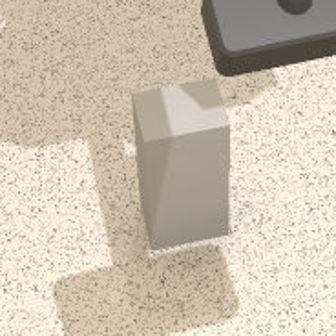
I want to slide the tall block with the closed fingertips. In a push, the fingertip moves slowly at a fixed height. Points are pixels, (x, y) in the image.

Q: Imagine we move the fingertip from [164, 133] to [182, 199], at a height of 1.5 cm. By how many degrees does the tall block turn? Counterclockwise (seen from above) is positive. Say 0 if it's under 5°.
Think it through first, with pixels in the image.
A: In the image, it goes mostly down.
The center of mass is at [182, 167]. Projected to the push's height, it's at [183, 206].
The push's line passes through the center of mass.
Pushing down, through the center of mass, slides it with almost no turn.
Answer: 0
